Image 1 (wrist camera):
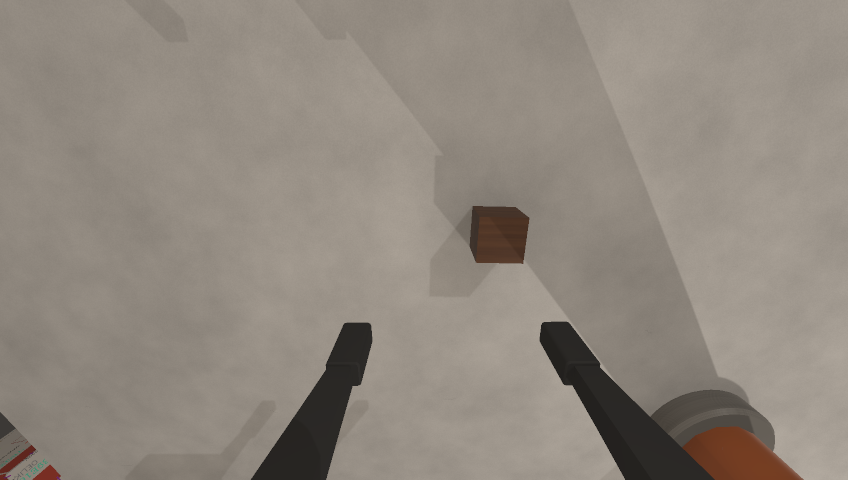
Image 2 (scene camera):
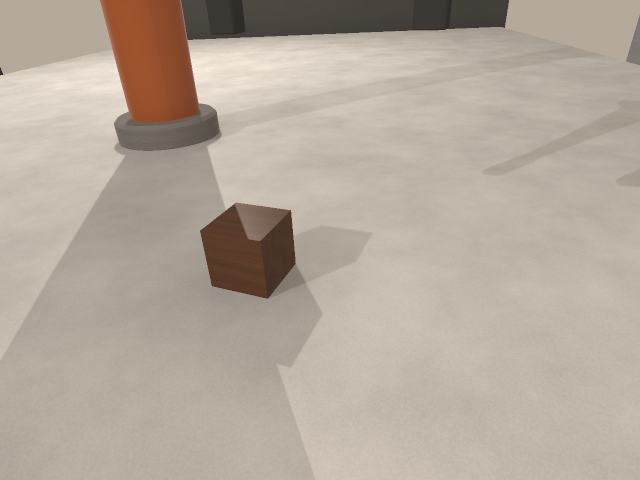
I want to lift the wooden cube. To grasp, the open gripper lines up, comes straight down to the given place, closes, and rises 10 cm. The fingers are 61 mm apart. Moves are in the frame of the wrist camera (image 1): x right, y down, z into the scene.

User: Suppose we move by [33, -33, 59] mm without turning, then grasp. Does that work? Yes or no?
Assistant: No

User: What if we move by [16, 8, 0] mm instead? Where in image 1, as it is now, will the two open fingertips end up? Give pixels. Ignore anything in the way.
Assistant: [416, 355] and [584, 354]
